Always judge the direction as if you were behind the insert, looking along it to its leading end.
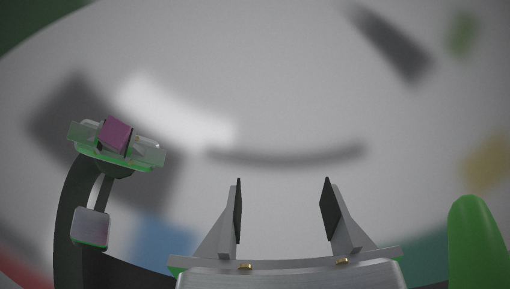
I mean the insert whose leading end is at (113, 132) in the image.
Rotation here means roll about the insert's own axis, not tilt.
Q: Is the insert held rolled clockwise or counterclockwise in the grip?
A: counterclockwise
